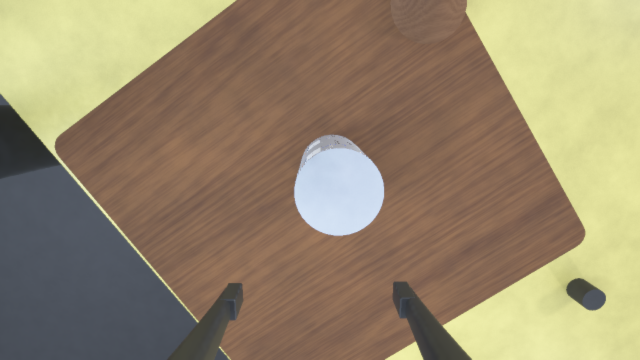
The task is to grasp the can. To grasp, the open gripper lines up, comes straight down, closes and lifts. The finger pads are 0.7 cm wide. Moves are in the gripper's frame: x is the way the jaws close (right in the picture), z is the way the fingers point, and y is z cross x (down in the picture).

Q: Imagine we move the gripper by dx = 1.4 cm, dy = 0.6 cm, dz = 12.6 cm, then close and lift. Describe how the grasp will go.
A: A finger catches its edge, and pushes it aside.

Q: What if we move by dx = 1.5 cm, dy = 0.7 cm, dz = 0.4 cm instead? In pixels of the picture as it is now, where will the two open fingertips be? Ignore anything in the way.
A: (277, 301) and (421, 299)

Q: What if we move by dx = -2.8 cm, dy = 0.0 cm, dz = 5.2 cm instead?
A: (214, 248) and (328, 247)

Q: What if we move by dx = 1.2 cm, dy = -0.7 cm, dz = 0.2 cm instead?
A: (270, 276) and (419, 275)
